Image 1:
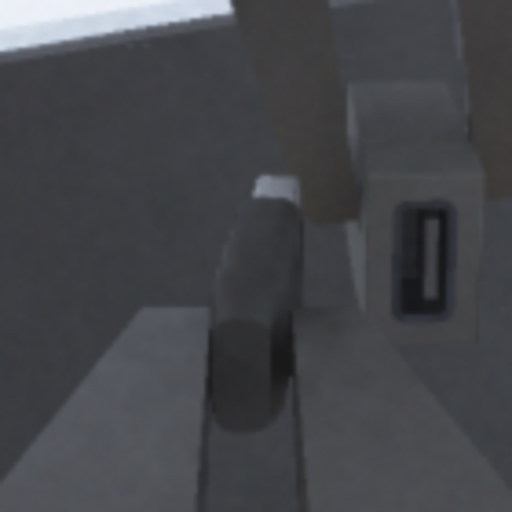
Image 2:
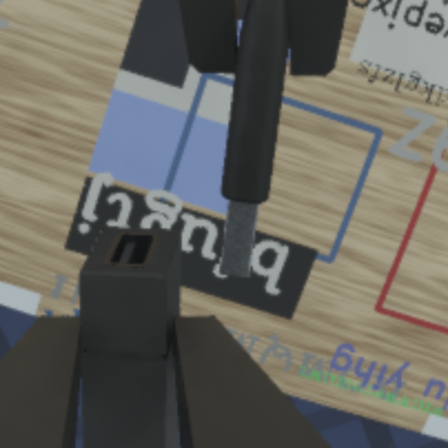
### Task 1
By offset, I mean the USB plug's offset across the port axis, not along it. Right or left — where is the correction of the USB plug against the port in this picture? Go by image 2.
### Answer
Left
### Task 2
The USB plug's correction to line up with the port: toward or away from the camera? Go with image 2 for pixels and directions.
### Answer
Away
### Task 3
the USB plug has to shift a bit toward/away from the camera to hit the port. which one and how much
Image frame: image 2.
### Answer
away, 6.1 mm
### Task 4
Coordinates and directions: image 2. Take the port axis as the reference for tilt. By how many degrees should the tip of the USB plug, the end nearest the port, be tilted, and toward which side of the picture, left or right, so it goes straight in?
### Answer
5.6° to the right
